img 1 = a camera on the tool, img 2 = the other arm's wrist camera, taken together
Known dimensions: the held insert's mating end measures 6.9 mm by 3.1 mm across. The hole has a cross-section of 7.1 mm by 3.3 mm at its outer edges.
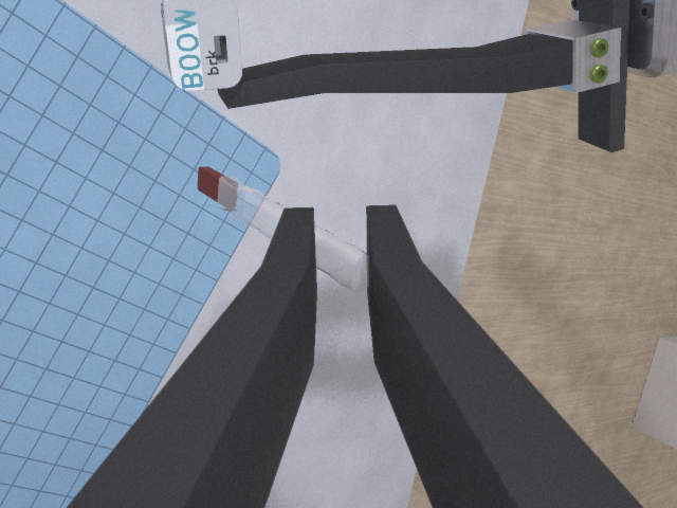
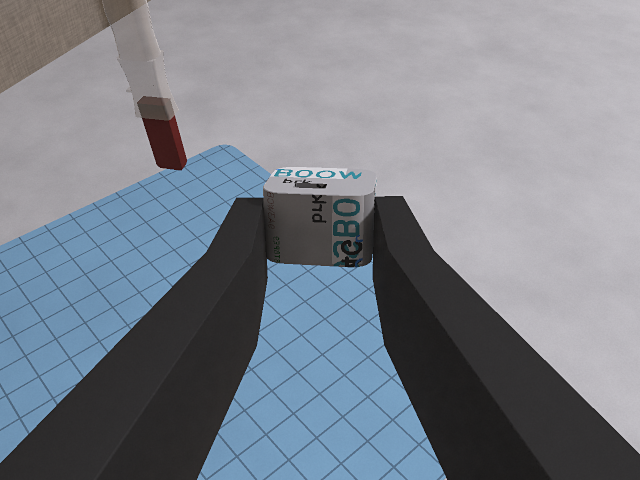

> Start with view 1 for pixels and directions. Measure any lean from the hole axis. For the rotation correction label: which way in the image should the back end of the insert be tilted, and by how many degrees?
Left, 20.1°
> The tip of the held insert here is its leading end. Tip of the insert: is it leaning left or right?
Left.
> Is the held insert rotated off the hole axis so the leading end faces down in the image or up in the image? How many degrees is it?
1.0 degrees up
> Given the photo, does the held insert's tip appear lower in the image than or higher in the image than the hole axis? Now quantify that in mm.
34.5 mm lower
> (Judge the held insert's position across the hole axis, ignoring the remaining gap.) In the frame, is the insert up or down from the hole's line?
It's down from the line in the frame.
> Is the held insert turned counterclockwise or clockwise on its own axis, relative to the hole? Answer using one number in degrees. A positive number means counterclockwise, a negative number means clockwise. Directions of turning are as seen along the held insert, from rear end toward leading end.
-10.1
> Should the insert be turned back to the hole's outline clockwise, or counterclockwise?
counterclockwise
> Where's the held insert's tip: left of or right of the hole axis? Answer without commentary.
left
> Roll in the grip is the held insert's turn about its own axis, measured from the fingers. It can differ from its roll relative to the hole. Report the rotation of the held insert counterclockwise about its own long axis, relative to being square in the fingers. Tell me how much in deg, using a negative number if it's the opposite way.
-11.2
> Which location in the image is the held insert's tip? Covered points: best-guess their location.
[201, 177]
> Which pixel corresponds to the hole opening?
[220, 49]
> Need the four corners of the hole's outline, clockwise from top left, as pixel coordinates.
[213, 35], [225, 35], [228, 62], [216, 63]
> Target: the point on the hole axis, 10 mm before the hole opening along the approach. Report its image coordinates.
[226, 54]
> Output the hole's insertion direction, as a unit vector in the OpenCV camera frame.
[-0.27, -0.40, 0.88]
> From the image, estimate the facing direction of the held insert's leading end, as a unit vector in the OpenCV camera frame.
[-0.58, -0.35, 0.73]
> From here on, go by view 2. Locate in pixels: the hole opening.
[310, 185]
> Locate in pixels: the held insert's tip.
[172, 165]
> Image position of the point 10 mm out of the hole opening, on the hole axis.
[309, 140]
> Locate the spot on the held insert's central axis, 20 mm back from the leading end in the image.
[150, 91]
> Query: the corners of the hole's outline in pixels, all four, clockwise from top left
[295, 182], [327, 183], [325, 188], [292, 187]
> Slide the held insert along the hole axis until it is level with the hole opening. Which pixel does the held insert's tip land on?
[173, 168]
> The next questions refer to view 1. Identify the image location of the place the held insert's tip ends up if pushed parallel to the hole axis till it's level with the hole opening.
[201, 176]
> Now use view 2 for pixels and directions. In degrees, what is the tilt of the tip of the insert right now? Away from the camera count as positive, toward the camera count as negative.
+19.0°
